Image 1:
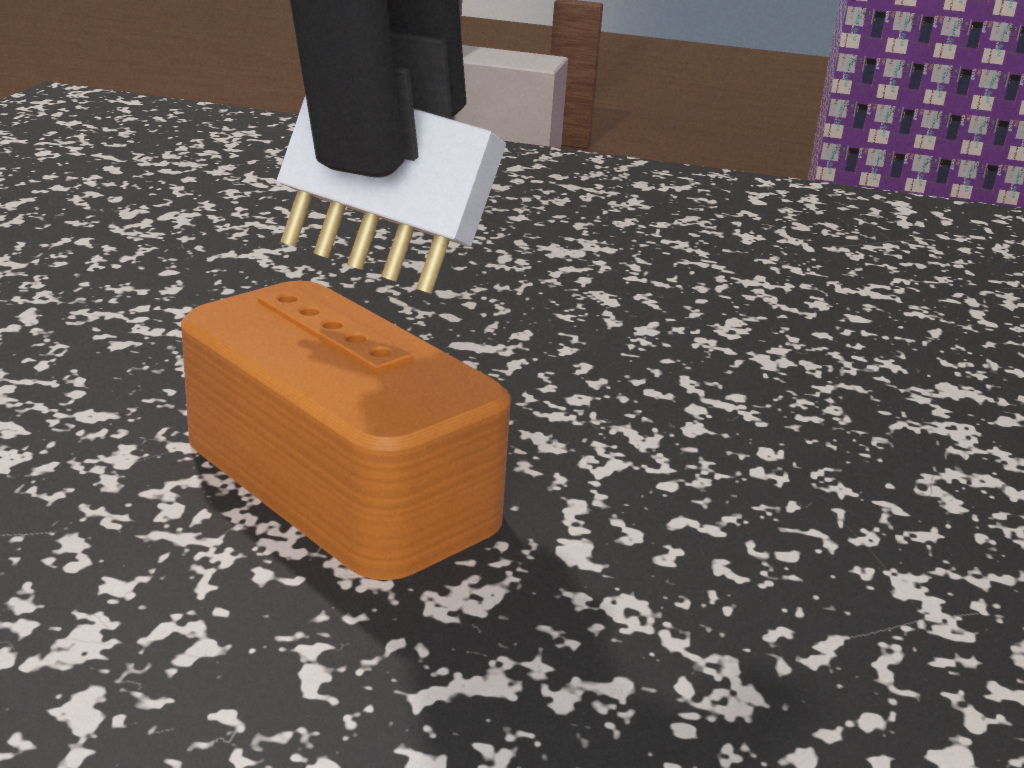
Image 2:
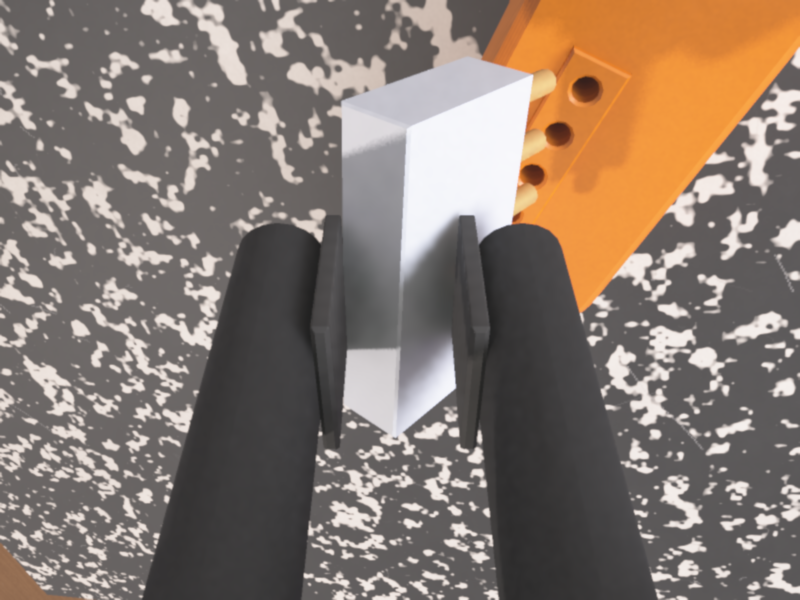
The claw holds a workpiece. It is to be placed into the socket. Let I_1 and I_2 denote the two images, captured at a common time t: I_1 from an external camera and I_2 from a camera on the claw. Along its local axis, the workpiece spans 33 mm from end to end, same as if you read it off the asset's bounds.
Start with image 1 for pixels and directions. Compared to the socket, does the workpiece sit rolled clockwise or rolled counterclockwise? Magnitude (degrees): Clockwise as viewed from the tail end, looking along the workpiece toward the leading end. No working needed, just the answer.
Counterclockwise, 22°

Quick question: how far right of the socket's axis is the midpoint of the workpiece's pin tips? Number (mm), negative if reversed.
4.4

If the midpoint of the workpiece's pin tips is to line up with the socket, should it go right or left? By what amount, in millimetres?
Left, 4.4 mm

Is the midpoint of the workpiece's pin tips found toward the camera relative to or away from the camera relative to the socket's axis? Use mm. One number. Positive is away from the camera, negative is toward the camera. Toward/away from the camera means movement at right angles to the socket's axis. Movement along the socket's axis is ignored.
-2.3

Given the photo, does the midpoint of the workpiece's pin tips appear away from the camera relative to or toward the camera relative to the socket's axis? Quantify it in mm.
Toward, 2.3 mm

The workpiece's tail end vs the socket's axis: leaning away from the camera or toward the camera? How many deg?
Away, 23°

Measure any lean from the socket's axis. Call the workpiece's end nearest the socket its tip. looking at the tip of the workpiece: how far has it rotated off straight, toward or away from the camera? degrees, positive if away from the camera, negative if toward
-23°

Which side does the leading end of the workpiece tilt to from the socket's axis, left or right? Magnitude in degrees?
Left, 19°

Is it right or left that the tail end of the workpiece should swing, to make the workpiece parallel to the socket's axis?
Left

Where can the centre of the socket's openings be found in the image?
(332, 323)

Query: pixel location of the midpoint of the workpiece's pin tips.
(354, 267)

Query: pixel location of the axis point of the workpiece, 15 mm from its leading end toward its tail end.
(378, 196)

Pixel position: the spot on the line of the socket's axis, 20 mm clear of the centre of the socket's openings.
(332, 232)

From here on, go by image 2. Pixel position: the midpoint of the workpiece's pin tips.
(527, 193)

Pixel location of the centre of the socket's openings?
(531, 176)

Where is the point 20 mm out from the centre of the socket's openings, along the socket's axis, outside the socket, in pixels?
(522, 248)

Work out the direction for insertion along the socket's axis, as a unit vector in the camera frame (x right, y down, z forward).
[0.20, -0.62, 0.76]

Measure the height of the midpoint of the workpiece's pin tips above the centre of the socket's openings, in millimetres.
13.6 mm

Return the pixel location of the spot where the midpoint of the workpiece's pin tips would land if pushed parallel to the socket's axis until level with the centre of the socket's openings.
(533, 148)

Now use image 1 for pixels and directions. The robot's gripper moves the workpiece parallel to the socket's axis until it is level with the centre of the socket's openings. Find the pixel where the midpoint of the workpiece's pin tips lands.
(354, 328)

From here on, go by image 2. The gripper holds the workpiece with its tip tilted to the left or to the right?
The tip is tilted to the right.
